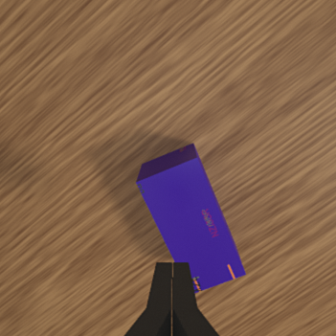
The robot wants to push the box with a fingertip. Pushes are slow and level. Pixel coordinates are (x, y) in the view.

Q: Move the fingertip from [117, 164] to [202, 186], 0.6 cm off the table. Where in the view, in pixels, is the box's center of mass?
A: [192, 217]

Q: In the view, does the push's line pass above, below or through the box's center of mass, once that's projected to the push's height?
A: Above it

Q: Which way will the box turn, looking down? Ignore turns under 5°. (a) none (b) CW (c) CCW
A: b
